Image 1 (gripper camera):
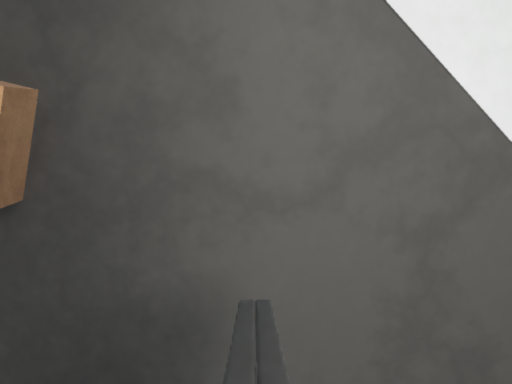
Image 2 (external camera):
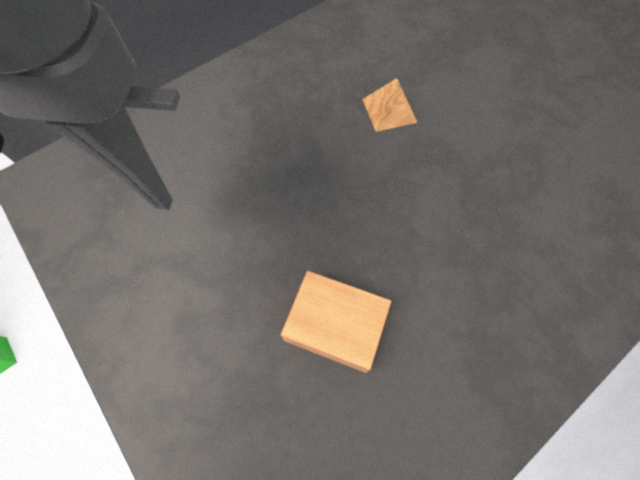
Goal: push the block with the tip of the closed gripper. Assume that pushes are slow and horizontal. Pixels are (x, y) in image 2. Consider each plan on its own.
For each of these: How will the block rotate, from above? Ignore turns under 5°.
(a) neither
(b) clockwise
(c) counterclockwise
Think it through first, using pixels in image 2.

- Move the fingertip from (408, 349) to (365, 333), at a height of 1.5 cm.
Center of mass: (336, 321)
Looking along the push, its line passes 0.1 cm left of the center of mass.
That leaves almost no lever to turn it.
Answer: a

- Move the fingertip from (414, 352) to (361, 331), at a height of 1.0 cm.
Center of mass: (336, 321)
The line of the push goes through the center of mass.
That leaves almost no lever to turn it.
Answer: a
